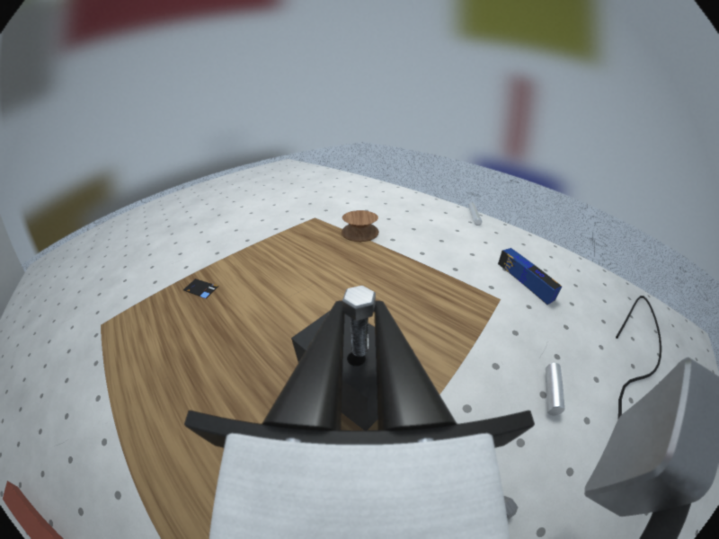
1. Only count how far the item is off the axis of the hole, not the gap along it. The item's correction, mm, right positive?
-2 mm

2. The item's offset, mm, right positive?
2 mm

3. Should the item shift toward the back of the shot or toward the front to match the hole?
Toward the front
